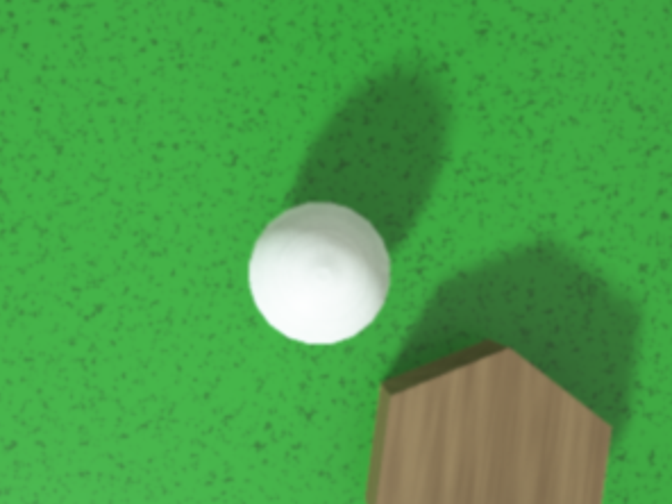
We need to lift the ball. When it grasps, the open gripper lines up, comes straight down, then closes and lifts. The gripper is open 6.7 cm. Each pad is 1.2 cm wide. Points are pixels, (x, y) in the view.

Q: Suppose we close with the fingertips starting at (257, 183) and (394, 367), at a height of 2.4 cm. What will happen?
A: It's held firmly, and lifts cleanly.
